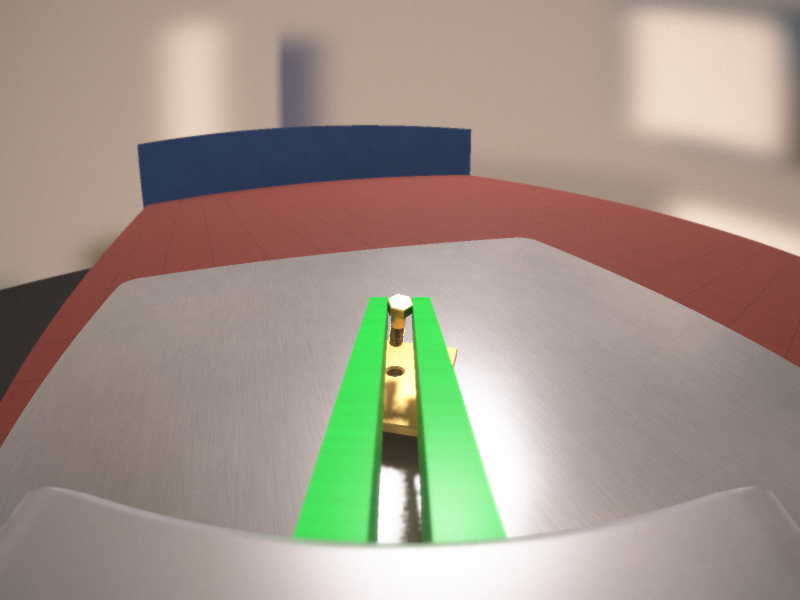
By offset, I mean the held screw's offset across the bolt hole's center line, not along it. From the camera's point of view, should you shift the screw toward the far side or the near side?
The near side

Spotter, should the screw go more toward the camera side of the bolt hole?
Yes

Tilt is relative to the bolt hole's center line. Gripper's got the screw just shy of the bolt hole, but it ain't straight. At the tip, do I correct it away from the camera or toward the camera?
Toward

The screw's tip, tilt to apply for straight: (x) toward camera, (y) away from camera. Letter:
x

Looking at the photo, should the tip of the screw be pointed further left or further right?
It should be pointed further right.

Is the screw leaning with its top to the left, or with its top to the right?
Top to the right

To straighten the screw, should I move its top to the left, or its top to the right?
Top to the left
